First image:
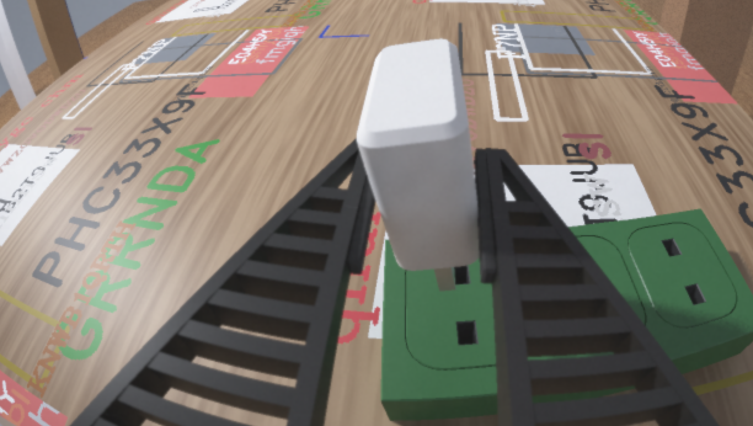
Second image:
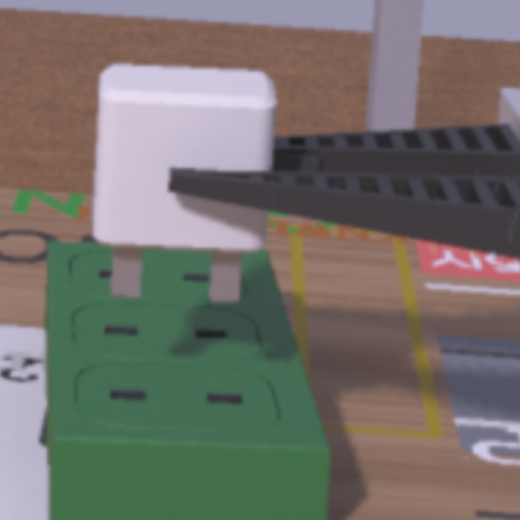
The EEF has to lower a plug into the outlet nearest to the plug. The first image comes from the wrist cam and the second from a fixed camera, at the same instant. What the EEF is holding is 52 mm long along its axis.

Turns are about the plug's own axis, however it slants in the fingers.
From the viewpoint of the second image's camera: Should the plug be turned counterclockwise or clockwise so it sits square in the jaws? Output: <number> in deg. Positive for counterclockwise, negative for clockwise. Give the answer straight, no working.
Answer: -2.9

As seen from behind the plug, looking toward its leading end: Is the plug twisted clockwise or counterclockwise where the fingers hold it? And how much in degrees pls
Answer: 2.9° counterclockwise
